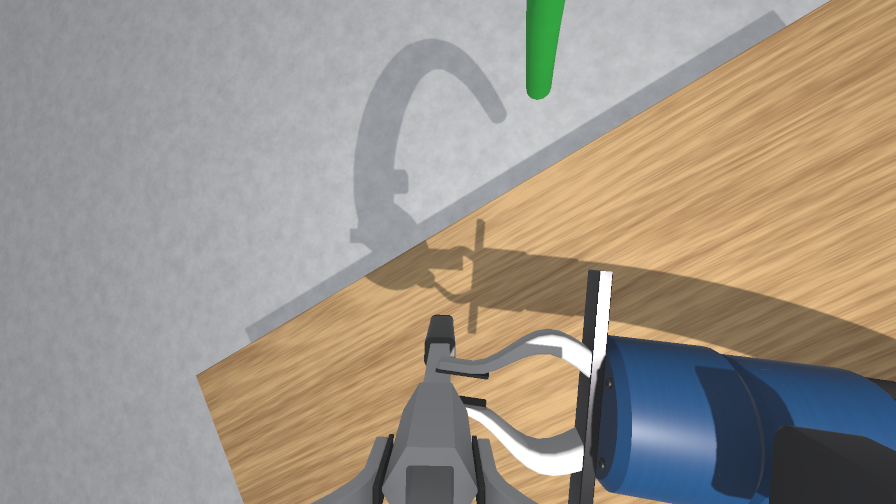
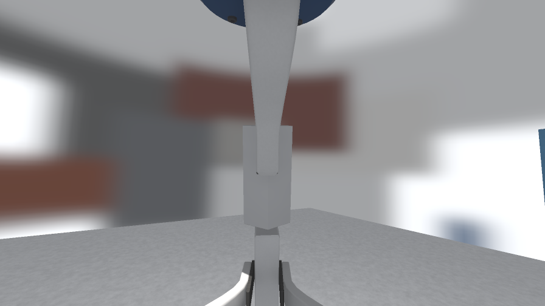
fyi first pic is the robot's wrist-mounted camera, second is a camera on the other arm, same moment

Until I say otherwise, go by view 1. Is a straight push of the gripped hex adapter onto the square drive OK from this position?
Yes. It's lined up and straight, so guide it straight on.
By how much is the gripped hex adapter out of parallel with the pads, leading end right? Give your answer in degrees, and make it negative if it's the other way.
0.0
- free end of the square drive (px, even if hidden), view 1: [436, 402]
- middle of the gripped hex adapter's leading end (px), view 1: [435, 410]
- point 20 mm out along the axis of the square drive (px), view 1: [434, 425]
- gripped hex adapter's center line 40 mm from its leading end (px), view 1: [431, 471]
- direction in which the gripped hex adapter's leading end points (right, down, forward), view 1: [-0.01, 0.01, 1.00]
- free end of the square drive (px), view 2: [266, 229]
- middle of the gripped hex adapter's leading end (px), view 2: [266, 217]
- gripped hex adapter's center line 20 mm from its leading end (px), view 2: [266, 180]
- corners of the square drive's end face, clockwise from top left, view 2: [256, 224], [276, 224], [278, 234], [256, 235]
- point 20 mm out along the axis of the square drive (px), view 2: [266, 193]
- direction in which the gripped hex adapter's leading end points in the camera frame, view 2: [-0.01, 0.99, 0.15]
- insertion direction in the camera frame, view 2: [-0.01, 0.99, 0.15]
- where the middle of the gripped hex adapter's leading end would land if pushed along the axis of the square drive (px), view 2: [266, 229]
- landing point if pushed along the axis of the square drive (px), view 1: [435, 403]
